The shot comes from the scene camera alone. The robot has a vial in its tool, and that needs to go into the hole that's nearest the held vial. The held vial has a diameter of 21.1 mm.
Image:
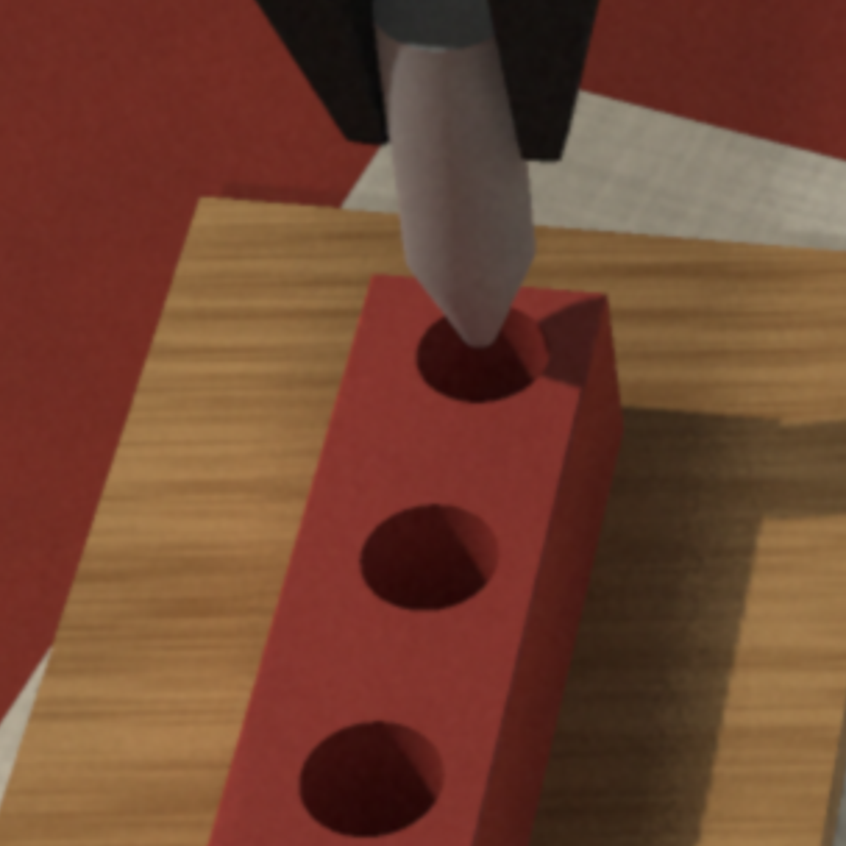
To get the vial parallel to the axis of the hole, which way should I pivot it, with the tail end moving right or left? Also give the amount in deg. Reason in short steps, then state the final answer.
Bottom at [479, 335]
50 mm back along its center line: [453, 97]
If it were straight, that would be at [442, 109]
The difference has a component of 12.4 px right
At about 6.52 px/mm, that's 12.4 / 6.52 = 1.9 mm
Its tail end leans asin(1.9 / 50) = 2° that way, so its bottom points left
Final answer: left, 2°
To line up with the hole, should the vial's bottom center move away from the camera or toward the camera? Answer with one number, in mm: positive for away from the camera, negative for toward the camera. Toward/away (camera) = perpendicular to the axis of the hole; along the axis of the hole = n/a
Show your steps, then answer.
Bottom at [479, 335], hole at [482, 353]
Gap along the axis ≈ 4.2 mm
Pushed straight in, it lands at [482, 353]
Its miss has a component of 0.3 px toward the camera
Scale that way ≈ 4.41 px/mm
Offset = 0.3 / 4.41 = 0.1 mm
Final answer: 0.1
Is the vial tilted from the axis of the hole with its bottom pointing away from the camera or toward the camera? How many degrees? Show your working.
Bottom at [479, 335]
50 mm back along its center line: [453, 97]
If it were straight, that would be at [442, 109]
The difference has a component of 10.7 px away from the camera
At about 4.51 px/mm, that's 10.7 / 4.51 = 2.4 mm
Its tail end leans asin(2.4 / 50) = 3° that way, so its bottom points toward the camera
Final answer: toward, 3°
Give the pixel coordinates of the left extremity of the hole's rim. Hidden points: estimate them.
[416, 362]
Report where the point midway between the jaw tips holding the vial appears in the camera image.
[458, 138]
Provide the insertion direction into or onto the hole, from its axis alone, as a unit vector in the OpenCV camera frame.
[0.00, 0.56, 0.83]
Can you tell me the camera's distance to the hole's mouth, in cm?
62.7 cm
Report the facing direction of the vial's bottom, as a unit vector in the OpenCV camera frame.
[-0.03, 0.60, 0.80]
